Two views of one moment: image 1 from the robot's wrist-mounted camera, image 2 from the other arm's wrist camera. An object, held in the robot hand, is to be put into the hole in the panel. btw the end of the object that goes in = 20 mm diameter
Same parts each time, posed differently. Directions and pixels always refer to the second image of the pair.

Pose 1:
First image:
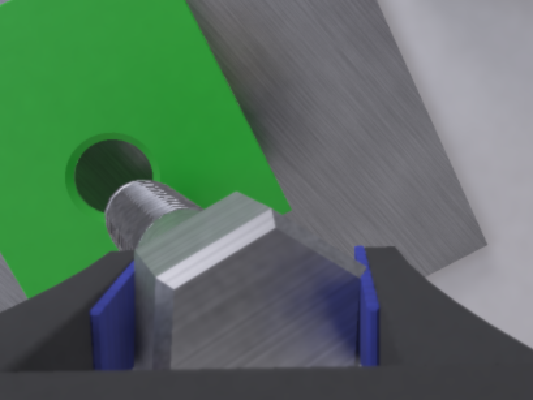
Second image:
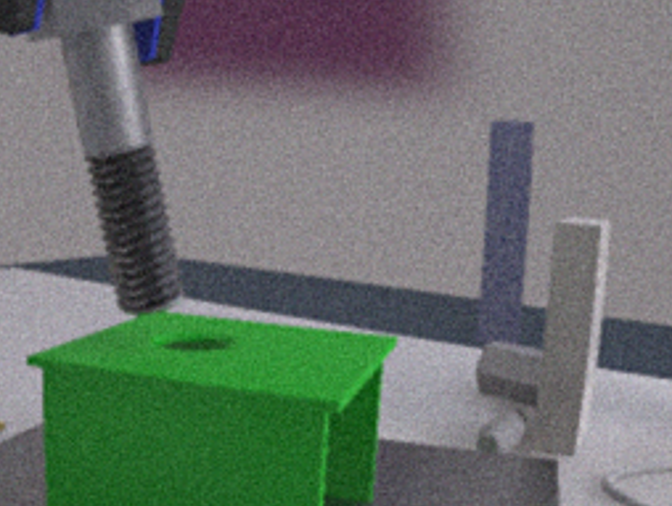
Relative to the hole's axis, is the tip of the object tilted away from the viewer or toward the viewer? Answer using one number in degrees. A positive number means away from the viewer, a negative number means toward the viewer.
12

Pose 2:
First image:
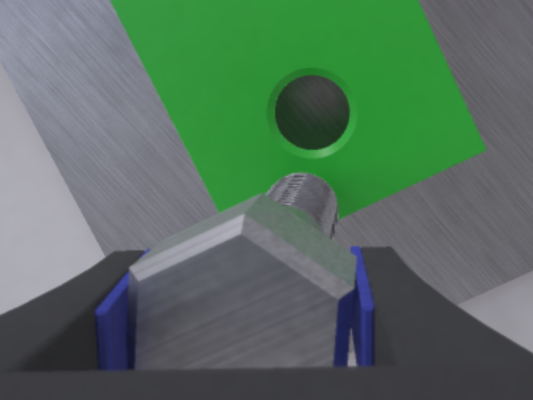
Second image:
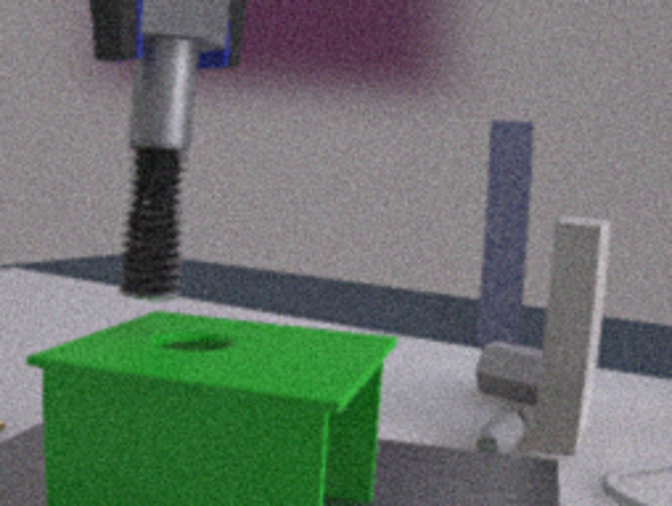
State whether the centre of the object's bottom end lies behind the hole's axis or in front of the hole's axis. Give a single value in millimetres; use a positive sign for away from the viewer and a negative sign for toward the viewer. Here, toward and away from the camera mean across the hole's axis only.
20.7
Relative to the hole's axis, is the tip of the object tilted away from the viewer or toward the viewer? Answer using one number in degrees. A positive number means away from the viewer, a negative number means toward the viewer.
-1

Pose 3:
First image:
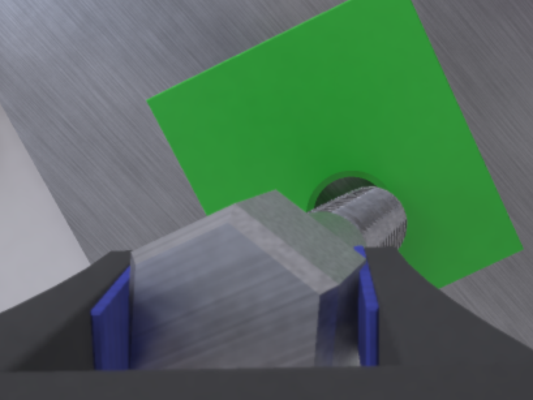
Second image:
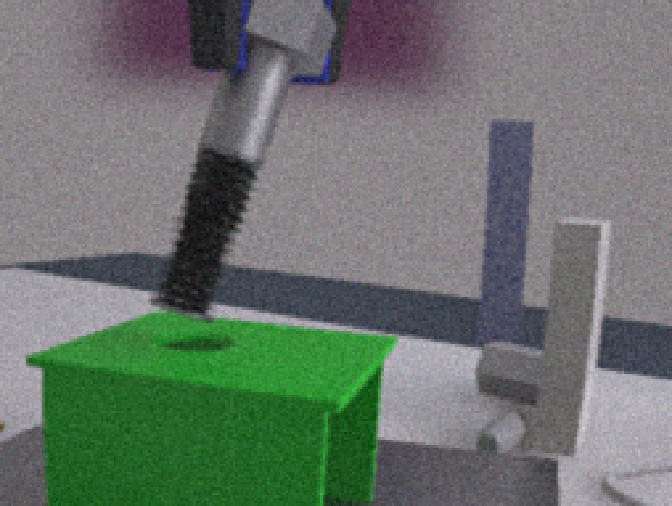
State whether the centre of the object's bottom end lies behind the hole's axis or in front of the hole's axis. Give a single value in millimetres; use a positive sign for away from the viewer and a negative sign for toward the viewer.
-3.2
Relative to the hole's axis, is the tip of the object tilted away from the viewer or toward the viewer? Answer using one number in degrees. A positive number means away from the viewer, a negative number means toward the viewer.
-8

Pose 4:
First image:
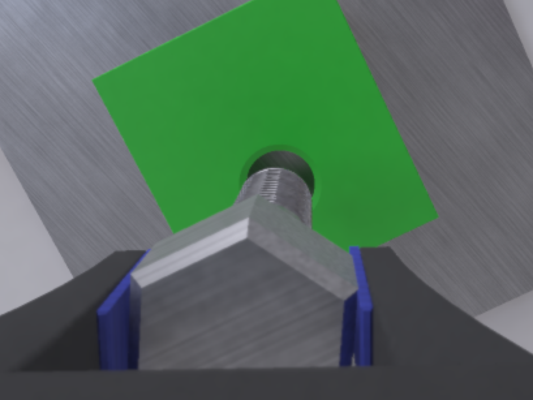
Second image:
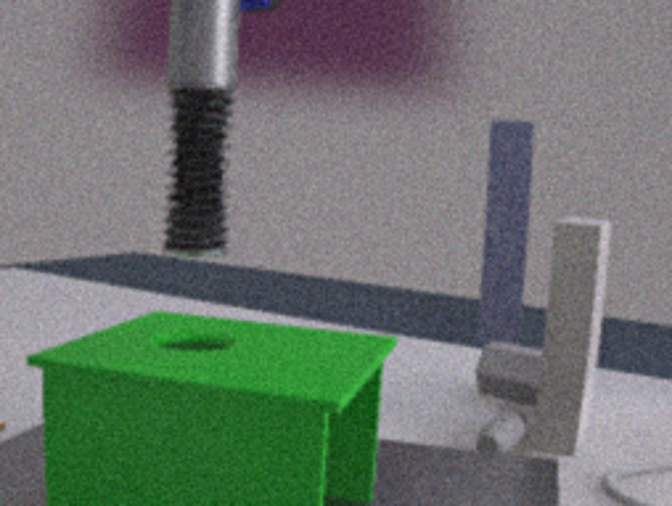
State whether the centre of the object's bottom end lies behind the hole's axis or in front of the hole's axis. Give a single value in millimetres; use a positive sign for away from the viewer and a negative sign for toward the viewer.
0.0
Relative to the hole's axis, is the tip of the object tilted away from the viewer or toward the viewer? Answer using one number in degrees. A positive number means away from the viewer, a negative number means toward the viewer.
0
